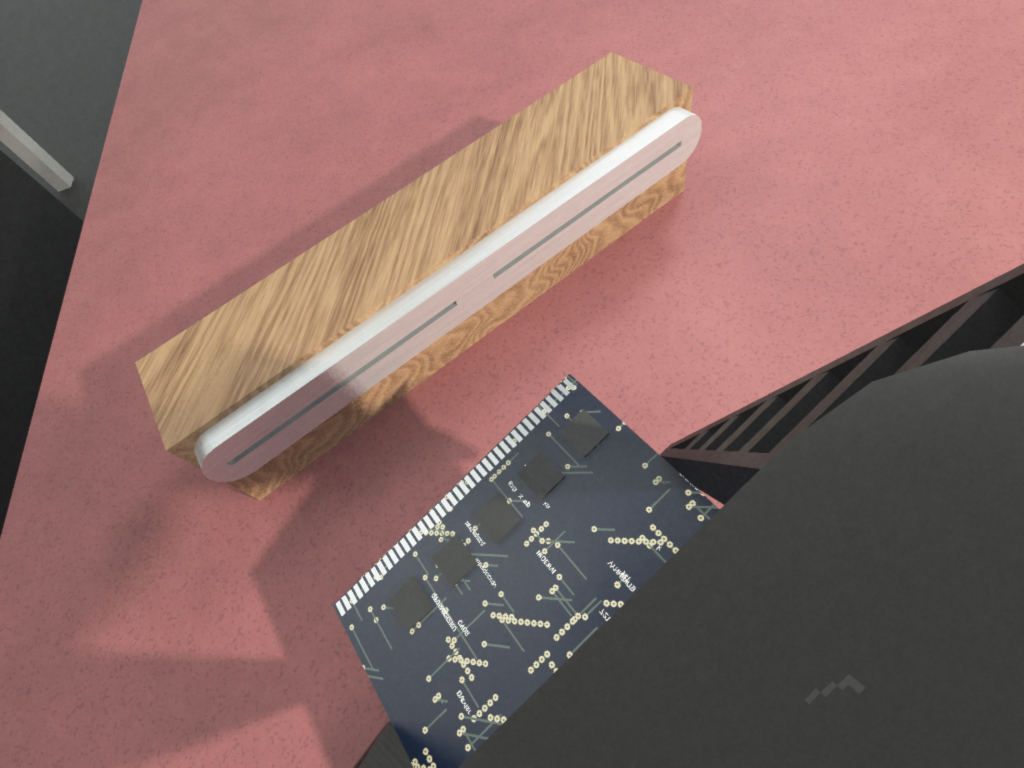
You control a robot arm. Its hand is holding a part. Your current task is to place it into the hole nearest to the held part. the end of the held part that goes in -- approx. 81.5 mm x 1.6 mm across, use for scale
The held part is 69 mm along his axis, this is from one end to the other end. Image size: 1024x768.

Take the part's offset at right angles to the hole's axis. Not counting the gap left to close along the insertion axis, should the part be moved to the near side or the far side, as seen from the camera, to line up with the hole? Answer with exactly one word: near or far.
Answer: far
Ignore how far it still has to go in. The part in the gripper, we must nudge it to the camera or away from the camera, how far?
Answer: Away from the camera, 3.0 mm.
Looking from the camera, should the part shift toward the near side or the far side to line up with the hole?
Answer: Far side
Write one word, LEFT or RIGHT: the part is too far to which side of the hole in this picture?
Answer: RIGHT
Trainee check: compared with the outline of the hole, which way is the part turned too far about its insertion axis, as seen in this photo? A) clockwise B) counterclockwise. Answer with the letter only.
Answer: B
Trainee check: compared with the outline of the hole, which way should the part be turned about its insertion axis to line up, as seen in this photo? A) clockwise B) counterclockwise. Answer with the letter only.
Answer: A
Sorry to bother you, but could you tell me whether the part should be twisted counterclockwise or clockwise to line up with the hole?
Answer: Clockwise
